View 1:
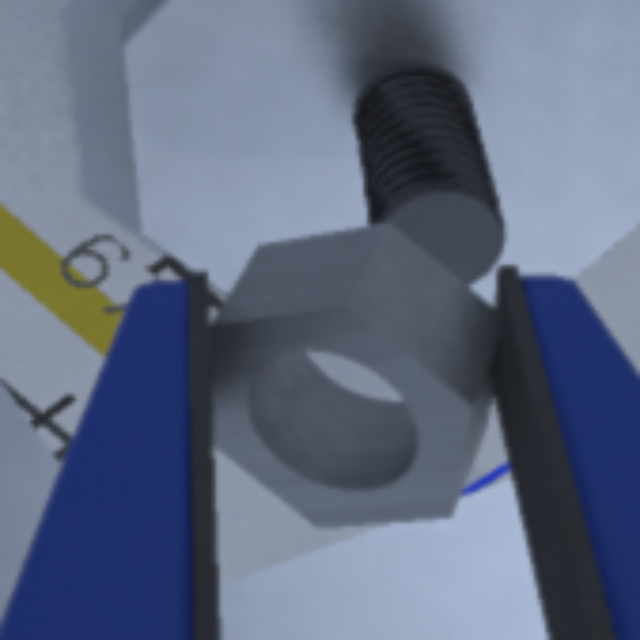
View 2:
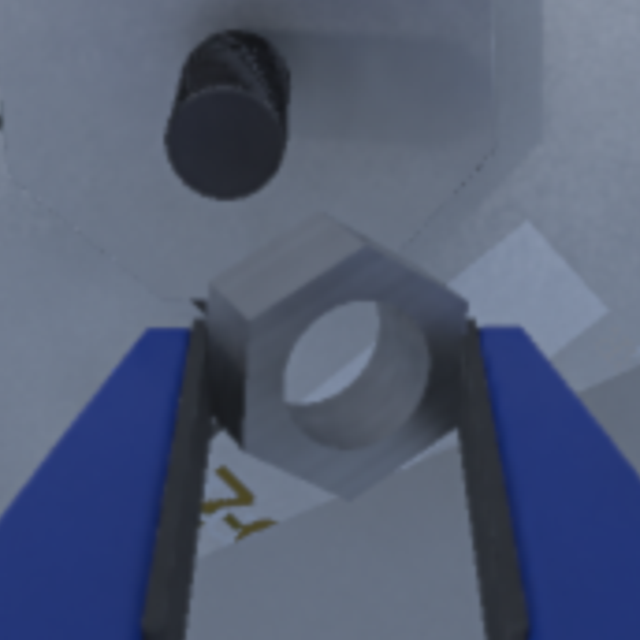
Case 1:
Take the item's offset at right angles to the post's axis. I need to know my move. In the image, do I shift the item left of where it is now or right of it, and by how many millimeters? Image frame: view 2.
Left of it, 8 mm

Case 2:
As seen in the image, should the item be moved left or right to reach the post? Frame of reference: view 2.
Left

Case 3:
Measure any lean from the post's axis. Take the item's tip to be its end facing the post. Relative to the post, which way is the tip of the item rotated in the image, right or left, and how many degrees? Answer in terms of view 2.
Left, 22 degrees

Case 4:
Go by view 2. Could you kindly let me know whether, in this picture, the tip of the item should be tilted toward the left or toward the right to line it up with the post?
The tip should be tilted toward the right.

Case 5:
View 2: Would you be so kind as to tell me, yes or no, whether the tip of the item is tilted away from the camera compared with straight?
Yes

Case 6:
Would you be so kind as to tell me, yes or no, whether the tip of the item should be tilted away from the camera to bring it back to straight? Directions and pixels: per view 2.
No

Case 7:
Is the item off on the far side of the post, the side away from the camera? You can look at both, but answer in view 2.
Yes

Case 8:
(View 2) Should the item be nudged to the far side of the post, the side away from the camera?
No

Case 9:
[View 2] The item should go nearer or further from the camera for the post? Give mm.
Nearer, 7 mm.
